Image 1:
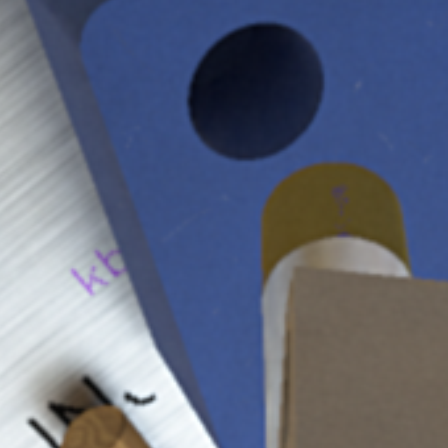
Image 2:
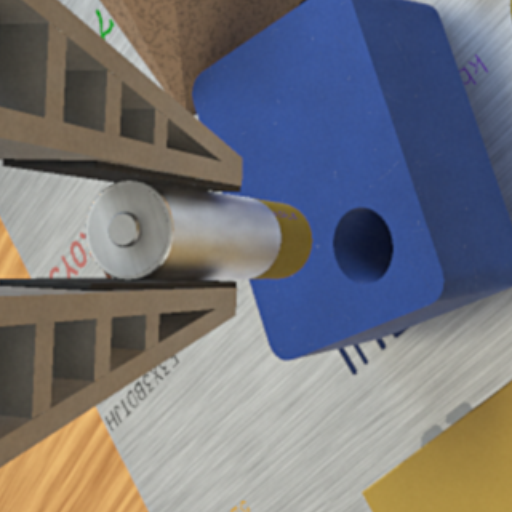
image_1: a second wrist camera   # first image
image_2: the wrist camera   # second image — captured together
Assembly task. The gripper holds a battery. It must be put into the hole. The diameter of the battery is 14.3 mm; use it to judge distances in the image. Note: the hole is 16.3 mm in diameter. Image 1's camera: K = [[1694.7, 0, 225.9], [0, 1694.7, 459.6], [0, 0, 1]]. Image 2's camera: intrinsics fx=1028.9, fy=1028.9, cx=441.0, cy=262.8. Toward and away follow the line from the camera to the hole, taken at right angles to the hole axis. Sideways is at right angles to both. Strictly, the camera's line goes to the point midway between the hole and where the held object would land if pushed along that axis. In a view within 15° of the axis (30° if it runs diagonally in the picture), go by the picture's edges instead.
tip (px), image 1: [331, 222]
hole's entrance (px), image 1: [256, 93]
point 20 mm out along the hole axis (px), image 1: [323, 165]
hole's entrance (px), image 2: [362, 245]
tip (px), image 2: [278, 241]
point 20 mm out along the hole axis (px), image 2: [297, 253]
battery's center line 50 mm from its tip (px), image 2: [127, 229]
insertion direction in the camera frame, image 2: [0.57, -0.09, 0.82]
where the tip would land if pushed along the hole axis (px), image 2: [368, 231]
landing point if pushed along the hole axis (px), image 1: [240, 119]

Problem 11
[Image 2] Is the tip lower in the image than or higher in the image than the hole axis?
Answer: higher

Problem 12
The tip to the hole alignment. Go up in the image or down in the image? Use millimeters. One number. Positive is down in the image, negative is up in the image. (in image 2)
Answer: 3

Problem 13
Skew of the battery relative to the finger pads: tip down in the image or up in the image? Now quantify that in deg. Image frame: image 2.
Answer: 0°

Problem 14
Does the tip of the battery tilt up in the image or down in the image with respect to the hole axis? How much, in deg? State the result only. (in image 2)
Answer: down, 4°

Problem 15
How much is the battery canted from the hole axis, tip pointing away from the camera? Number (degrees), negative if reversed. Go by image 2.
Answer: 19

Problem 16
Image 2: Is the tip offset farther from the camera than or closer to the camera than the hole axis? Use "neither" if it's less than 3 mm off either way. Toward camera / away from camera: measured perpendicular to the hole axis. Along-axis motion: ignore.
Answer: neither

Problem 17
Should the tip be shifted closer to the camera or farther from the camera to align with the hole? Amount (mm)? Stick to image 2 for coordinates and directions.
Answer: farther, 2 mm

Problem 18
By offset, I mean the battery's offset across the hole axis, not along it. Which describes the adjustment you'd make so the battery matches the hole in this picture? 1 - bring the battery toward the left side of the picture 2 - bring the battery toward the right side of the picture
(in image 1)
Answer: 2

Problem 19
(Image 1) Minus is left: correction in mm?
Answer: 3 mm
